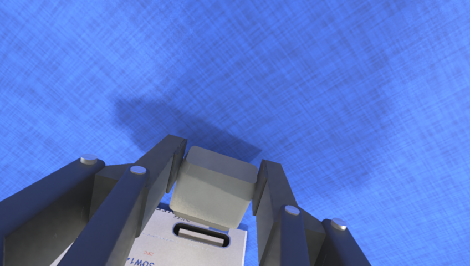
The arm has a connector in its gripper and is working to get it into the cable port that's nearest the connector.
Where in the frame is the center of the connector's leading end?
(202, 218)

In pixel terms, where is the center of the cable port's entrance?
(201, 234)

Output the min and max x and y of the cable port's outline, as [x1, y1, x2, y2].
[173, 223, 229, 246]

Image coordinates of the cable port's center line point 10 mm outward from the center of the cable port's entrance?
(205, 222)

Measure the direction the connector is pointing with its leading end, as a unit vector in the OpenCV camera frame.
[-0.30, 0.78, 0.55]

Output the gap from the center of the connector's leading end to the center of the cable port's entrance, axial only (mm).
12 mm

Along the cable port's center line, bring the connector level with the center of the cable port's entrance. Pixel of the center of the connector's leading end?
(198, 233)

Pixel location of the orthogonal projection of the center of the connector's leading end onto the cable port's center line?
(205, 219)

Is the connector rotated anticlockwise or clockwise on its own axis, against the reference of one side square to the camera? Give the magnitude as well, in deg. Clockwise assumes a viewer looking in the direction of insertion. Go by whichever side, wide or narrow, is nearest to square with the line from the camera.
anticlockwise, 5 degrees

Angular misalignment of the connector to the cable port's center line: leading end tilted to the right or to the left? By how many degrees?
left, 4 degrees

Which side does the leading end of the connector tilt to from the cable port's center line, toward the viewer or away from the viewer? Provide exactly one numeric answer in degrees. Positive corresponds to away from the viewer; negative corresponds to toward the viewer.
0

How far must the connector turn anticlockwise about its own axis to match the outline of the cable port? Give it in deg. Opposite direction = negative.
0
